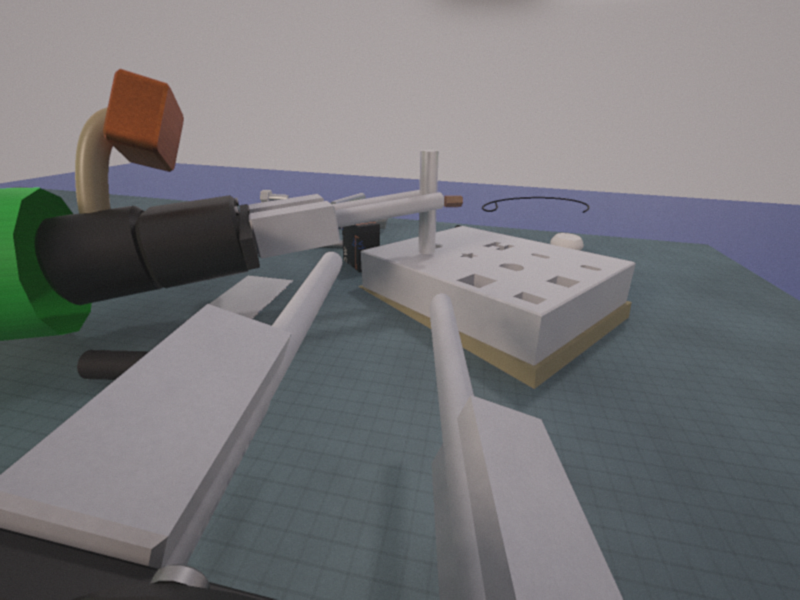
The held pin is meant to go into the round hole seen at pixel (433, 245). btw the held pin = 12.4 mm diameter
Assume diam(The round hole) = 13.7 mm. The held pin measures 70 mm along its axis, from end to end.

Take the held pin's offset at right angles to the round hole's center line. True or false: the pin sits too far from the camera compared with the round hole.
False
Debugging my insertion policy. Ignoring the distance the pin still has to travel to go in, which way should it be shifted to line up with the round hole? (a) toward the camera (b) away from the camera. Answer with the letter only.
b
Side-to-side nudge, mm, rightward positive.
5.2 mm
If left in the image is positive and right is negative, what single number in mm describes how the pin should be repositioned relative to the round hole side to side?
-5.2 mm
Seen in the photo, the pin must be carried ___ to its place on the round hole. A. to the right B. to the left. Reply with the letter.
A
